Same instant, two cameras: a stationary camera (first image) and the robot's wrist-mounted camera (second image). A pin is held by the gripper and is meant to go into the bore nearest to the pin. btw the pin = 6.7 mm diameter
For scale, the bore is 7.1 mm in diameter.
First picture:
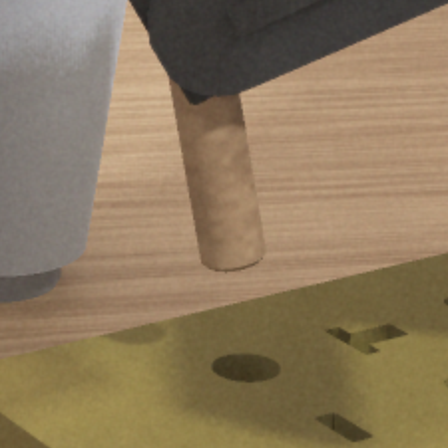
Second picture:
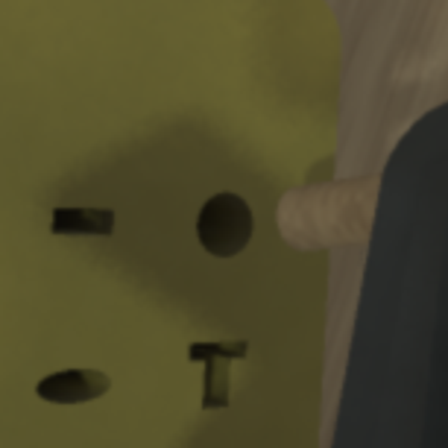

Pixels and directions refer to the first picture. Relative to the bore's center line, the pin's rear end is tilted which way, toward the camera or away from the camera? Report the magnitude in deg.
0°
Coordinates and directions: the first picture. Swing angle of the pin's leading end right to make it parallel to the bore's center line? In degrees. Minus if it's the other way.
-11
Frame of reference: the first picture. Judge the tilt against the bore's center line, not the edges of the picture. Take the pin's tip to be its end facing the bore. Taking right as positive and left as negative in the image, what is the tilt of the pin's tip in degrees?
11°
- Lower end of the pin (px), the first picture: (234, 261)
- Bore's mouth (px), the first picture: (246, 367)
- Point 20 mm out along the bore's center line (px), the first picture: (254, 185)
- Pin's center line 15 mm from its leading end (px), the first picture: (210, 122)
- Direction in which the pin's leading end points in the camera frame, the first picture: [0.18, 0.93, 0.31]
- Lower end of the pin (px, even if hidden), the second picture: (297, 219)
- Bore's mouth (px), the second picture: (225, 224)
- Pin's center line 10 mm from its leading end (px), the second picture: (368, 209)
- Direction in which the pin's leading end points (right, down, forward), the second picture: [-0.79, 0.10, 0.60]
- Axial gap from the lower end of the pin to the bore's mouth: 11.8 mm
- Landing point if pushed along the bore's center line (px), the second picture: (233, 212)
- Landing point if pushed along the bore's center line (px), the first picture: (229, 367)
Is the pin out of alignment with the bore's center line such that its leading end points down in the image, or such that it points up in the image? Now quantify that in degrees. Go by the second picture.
Down, 9°
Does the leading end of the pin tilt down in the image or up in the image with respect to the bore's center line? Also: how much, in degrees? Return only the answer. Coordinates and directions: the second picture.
Down, 9°
